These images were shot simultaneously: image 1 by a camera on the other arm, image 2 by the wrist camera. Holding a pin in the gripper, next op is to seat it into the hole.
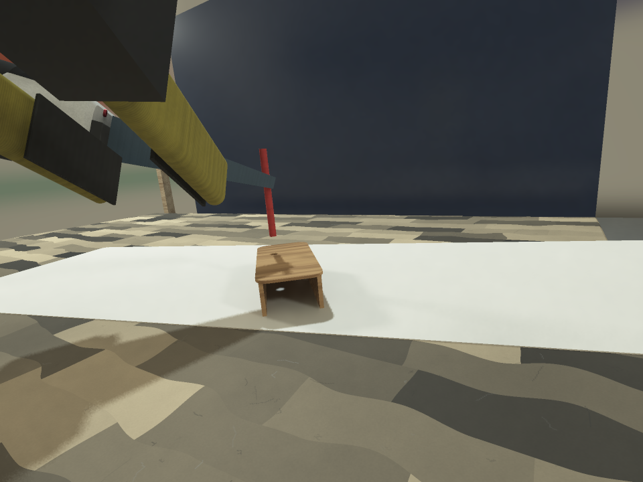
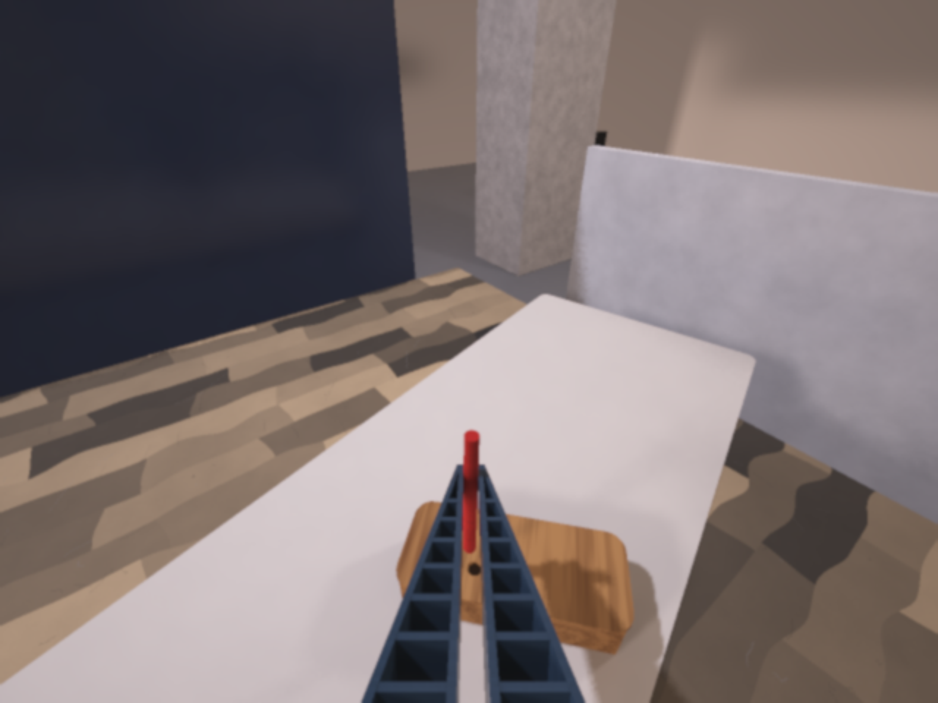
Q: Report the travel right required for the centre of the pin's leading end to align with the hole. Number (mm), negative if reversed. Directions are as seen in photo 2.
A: +2.5
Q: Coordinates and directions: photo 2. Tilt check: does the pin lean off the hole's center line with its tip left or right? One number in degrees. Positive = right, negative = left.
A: -1
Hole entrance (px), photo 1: [273, 254]
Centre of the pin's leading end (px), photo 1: [273, 236]
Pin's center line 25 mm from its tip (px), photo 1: [269, 207]
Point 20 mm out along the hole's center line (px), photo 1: [271, 231]
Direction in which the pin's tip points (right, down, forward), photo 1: [0.08, 0.97, 0.25]
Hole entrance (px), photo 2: [474, 568]
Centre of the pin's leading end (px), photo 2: [469, 547]
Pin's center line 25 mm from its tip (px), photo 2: [470, 514]
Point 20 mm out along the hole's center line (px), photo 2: [475, 544]
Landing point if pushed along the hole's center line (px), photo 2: [469, 565]
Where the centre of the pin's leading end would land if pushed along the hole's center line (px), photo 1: [275, 253]
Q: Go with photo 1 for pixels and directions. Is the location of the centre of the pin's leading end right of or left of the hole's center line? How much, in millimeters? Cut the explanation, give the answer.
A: 1.1 mm right
